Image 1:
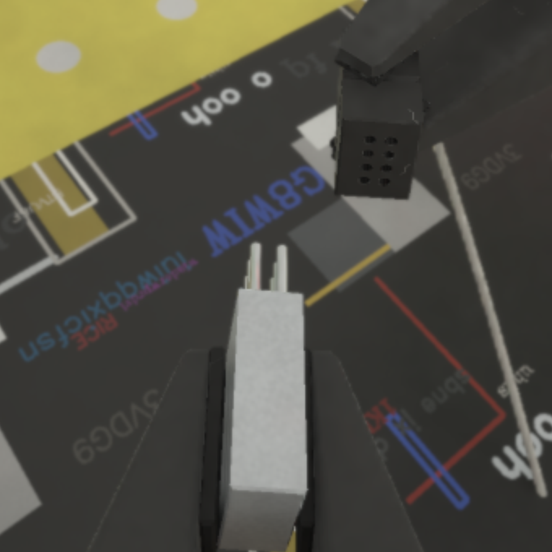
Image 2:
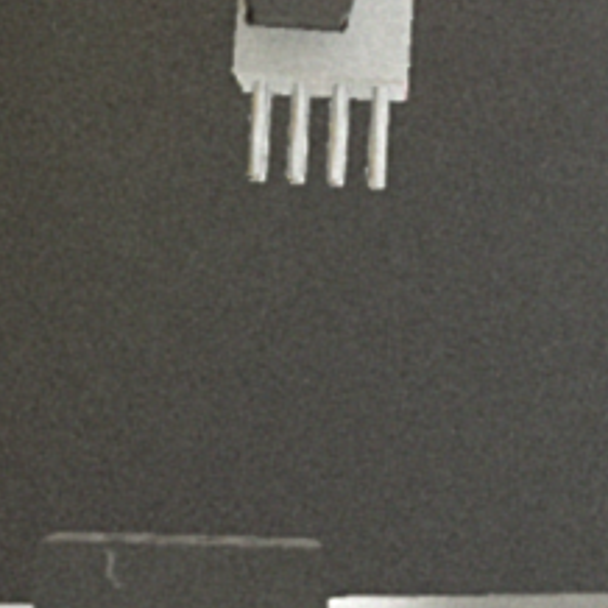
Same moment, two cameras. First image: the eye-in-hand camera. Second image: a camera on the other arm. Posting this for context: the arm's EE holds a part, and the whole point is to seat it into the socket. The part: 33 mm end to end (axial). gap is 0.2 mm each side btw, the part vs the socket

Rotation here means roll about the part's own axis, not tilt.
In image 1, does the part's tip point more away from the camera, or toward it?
away

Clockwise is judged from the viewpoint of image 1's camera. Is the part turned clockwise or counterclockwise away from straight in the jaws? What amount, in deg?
clockwise, 7 degrees
